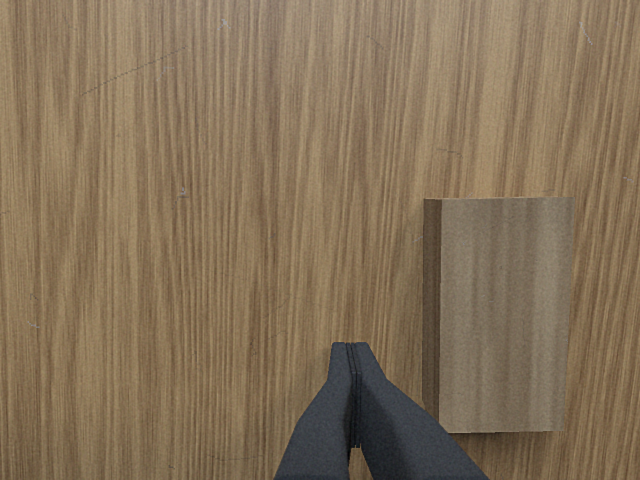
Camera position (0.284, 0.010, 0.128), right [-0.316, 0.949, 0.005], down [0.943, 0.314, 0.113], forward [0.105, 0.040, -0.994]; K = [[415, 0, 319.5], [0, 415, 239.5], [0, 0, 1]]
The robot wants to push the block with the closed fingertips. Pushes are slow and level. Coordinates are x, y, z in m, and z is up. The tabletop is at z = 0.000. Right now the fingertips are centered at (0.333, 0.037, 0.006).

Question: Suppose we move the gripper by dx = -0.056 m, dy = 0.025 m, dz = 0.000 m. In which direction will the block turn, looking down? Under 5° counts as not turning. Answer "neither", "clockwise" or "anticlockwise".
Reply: clockwise

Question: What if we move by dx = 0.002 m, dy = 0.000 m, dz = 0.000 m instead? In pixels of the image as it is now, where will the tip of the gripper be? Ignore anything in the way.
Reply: (347, 379)

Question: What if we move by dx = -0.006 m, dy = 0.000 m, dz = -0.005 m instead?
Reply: (354, 349)

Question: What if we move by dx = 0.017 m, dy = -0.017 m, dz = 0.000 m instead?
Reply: (278, 408)
